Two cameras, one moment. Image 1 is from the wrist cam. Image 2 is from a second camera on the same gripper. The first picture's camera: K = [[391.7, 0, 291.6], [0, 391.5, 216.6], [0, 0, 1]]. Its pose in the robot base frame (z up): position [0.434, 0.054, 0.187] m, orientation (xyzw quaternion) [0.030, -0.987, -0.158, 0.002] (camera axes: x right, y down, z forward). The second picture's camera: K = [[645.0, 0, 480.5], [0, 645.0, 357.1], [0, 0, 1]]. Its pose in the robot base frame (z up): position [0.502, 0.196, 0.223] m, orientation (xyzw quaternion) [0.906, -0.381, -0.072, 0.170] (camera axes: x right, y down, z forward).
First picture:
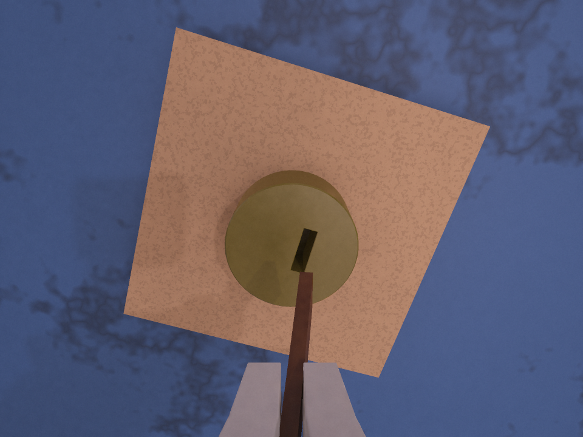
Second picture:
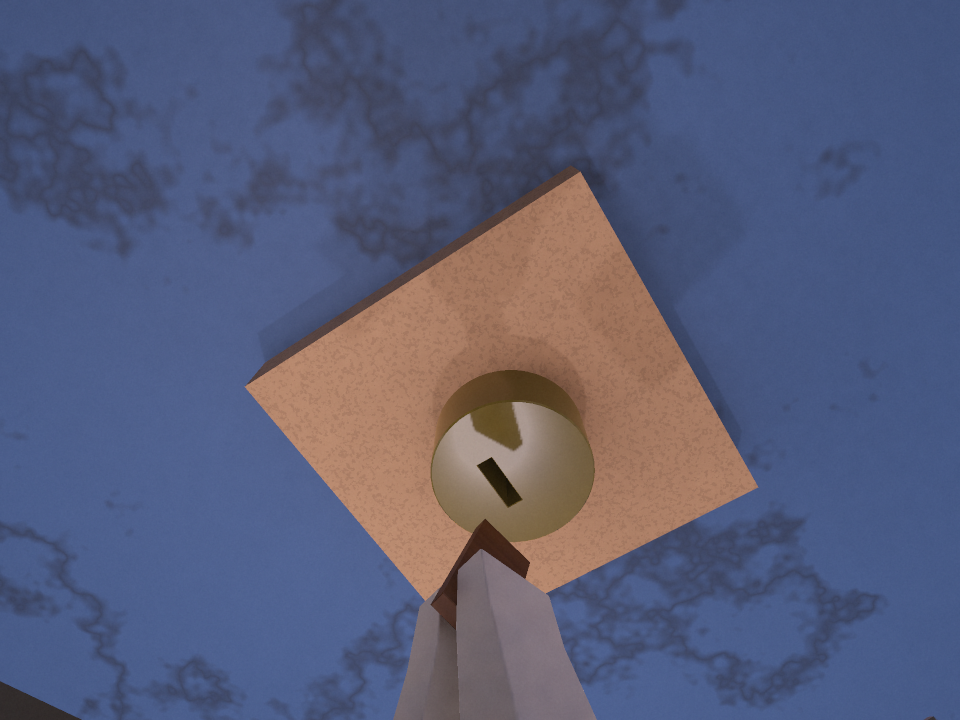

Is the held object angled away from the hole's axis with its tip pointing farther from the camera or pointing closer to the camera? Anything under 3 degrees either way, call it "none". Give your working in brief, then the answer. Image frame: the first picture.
Tip at [306, 290]
30 mm back along its center line: [296, 380]
If it were straight, that would be at [310, 352]
The difference has a component of 32.8 px farther from the camera
At about 3.37 px/mm, that's 32.8 / 3.37 = 9.7 mm
Its tail end leans asin(9.7 / 30) = 19° that way, so its tip points closer to the camera
Answer: Closer

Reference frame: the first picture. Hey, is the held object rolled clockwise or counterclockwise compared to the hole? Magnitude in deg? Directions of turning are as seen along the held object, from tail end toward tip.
Counterclockwise, 16 degrees

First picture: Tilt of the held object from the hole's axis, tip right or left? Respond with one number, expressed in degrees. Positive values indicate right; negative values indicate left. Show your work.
Tip at [306, 290]
30 mm back along its center line: [296, 380]
If it were straight, that would be at [310, 352]
The difference has a component of 15.3 px left
At about 4.06 px/mm, that's 15.3 / 4.06 = 3.8 mm
Its tail end leans asin(3.8 / 30) = 7° that way, so its tip points right
Answer: 7
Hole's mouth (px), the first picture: [303, 251]
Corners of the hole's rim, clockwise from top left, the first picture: [304, 228], [317, 232], [303, 273], [290, 270]
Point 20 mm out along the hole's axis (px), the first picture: [305, 274]
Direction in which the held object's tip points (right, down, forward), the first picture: [0.11, -0.61, 0.79]
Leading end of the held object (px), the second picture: [502, 544]
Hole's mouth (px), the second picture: [499, 482]
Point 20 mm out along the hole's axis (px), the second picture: [501, 520]
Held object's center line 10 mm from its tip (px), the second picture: [497, 558]
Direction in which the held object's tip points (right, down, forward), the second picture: [0.18, -0.06, 0.98]
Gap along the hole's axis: 31.0 mm
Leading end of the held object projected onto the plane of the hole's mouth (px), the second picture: [499, 483]
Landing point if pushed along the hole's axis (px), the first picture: [304, 251]

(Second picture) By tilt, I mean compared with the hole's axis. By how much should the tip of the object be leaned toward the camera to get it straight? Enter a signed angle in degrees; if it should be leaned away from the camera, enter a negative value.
18°
